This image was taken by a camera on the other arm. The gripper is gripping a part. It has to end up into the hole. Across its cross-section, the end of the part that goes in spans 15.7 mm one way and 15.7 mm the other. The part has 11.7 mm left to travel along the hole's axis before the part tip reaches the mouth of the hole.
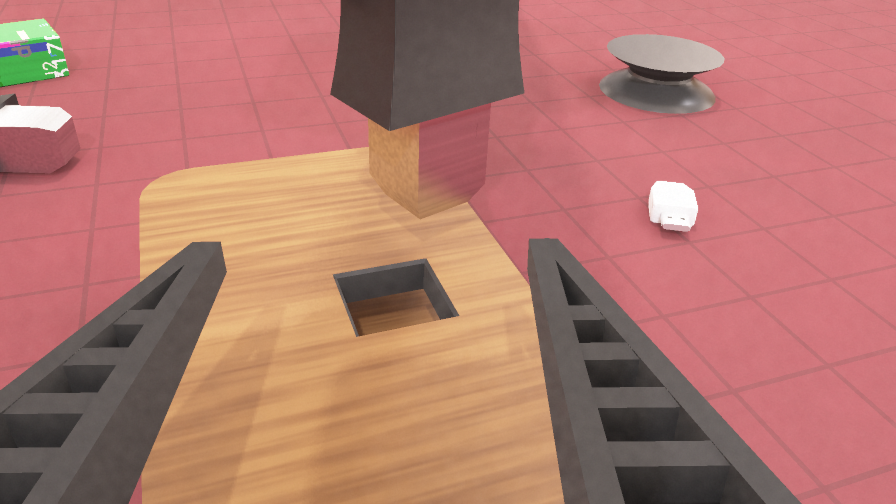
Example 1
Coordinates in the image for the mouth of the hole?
(393, 294)
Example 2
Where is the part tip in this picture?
(426, 197)
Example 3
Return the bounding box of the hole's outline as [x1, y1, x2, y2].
[336, 260, 455, 333]
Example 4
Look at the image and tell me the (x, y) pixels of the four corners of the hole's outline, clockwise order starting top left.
(336, 275), (424, 260), (455, 314), (359, 333)
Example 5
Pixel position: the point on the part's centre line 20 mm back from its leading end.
(428, 100)
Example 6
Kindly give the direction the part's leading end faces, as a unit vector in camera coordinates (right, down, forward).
[-0.04, 0.83, 0.55]
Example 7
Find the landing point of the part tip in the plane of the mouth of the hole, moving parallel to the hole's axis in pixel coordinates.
(425, 247)
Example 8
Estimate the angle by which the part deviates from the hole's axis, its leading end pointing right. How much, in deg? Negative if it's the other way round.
0
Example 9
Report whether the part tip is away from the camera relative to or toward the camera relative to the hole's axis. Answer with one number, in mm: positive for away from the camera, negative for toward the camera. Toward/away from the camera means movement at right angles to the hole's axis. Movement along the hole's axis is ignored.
15.5
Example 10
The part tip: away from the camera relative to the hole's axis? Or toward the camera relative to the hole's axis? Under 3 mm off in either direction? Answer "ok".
away
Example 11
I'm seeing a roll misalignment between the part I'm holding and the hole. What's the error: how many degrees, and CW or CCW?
18° CCW
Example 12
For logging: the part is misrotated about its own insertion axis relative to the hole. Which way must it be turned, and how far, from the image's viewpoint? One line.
clockwise 18 degrees
